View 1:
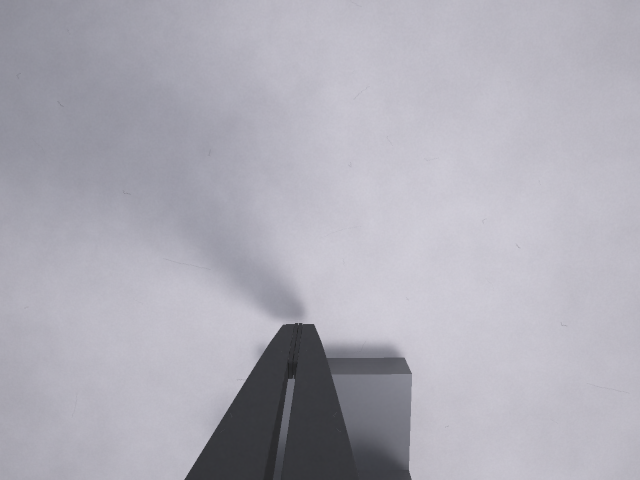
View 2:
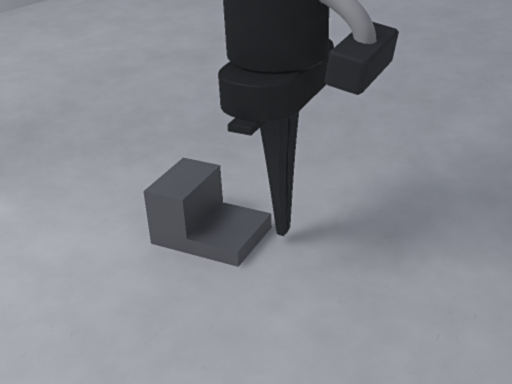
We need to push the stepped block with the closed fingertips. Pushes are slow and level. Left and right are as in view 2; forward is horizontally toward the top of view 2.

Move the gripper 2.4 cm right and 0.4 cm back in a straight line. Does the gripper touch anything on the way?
No.
